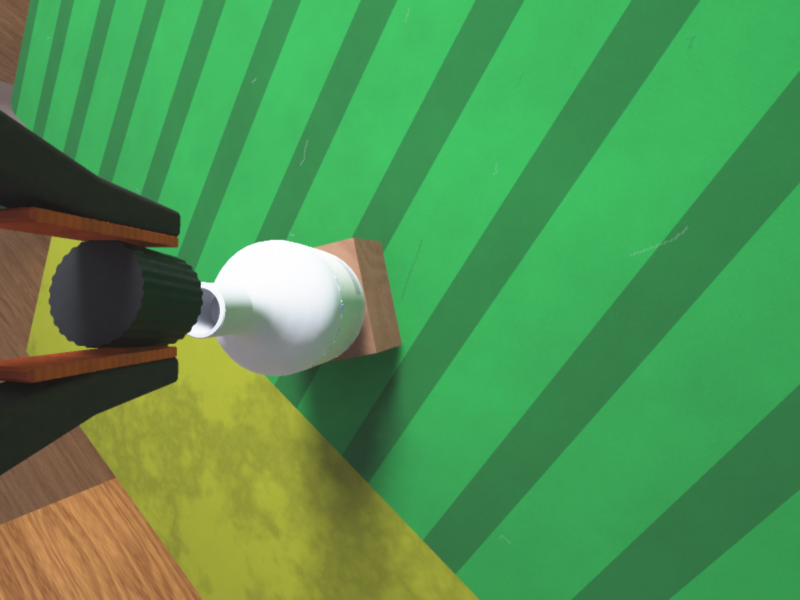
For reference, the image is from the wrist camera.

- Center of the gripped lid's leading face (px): (161, 300)
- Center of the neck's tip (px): (199, 310)
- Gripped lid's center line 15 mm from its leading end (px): (98, 292)
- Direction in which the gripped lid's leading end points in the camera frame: [0.18, 0.10, 0.98]
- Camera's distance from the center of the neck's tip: 11.7 cm
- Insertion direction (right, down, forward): [0.21, 0.00, 0.98]
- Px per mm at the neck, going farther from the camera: 3.3
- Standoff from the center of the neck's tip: 17.9 mm
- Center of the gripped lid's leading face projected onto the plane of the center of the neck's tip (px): (216, 300)
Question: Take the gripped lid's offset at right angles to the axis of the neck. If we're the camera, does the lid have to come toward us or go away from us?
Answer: away from us
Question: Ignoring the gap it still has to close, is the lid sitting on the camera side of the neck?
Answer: Yes
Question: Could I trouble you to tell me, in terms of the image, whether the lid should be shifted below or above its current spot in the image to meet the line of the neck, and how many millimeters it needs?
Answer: Below, 2.5 mm
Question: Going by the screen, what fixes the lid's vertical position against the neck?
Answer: Bring it lower
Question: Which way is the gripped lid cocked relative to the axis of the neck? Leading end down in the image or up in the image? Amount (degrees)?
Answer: Down, 6°
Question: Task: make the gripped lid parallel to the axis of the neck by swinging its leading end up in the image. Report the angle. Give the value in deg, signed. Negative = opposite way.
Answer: 6
